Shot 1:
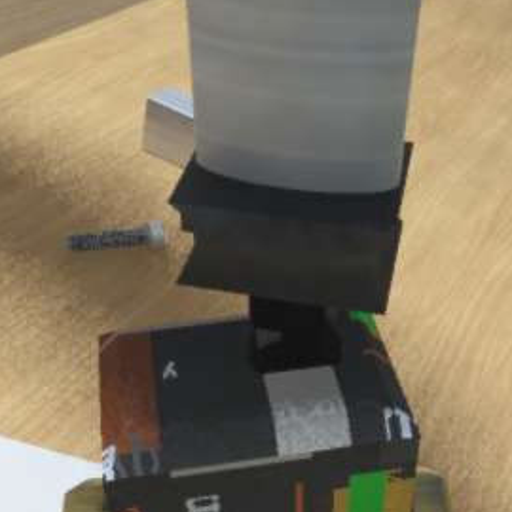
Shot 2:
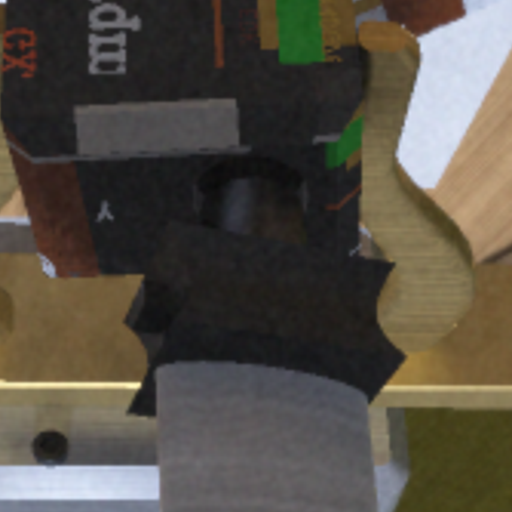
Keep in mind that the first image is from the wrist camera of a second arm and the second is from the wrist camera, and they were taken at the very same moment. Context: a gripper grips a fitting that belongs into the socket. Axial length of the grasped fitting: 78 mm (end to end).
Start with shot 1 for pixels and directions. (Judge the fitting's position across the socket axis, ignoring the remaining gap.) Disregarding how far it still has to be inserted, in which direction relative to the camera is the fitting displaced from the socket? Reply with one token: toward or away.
away

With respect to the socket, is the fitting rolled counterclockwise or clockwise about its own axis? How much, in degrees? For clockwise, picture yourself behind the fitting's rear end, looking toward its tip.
clockwise, 22 deg

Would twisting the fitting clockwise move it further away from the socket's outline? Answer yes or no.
Yes

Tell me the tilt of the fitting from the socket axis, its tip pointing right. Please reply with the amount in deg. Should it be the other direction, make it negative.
-1

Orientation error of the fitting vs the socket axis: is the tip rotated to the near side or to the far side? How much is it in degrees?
far side, 2 deg

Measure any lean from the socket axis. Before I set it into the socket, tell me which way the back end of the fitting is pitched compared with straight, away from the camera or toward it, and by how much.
Toward the camera by 2°
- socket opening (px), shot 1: (294, 348)
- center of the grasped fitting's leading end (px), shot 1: (292, 317)
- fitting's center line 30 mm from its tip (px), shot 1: (298, 59)
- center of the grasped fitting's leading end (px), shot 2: (251, 210)
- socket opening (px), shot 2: (250, 197)
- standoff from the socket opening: 3.0 mm
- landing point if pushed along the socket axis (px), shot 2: (250, 185)
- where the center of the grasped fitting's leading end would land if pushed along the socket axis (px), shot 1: (292, 338)

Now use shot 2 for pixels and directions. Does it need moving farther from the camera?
Yes.
